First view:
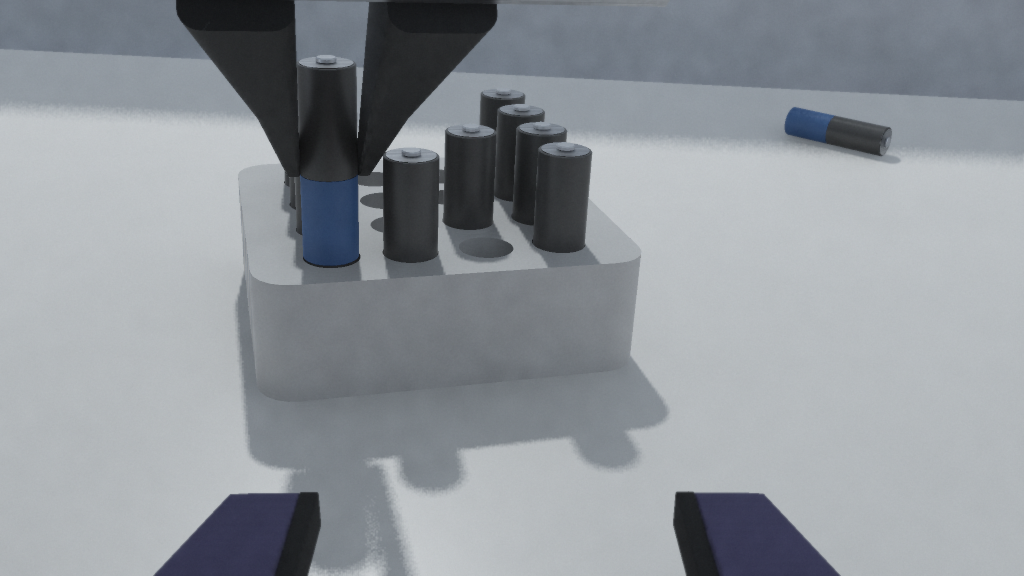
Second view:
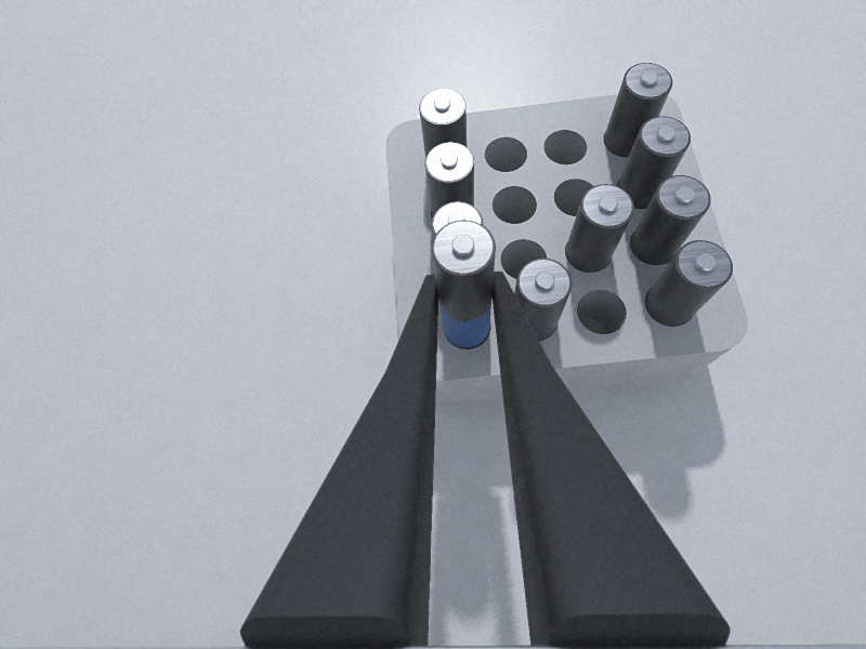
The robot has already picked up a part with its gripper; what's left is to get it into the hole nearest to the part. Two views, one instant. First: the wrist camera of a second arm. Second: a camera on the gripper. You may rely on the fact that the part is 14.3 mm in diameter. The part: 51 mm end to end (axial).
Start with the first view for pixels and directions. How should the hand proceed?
It's lined up and straight, so guide it straight in.
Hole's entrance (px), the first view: (331, 256)
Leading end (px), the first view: (331, 256)
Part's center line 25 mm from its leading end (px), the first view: (328, 163)
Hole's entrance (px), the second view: (466, 326)
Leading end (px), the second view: (466, 325)
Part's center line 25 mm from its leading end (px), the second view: (465, 292)
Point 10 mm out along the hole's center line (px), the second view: (466, 314)
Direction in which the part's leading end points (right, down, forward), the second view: [0.07, 0.35, 0.93]
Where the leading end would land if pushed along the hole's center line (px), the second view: (466, 326)
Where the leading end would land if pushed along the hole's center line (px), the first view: (331, 256)
